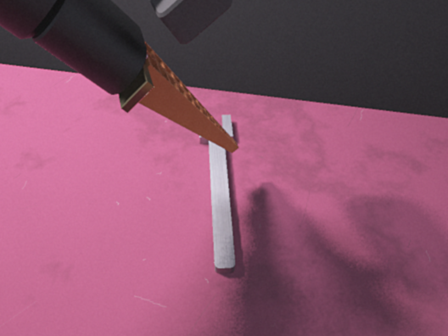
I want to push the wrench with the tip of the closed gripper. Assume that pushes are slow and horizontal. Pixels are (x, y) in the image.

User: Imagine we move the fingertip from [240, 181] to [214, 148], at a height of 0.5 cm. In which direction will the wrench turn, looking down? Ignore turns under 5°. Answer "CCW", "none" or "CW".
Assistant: CCW
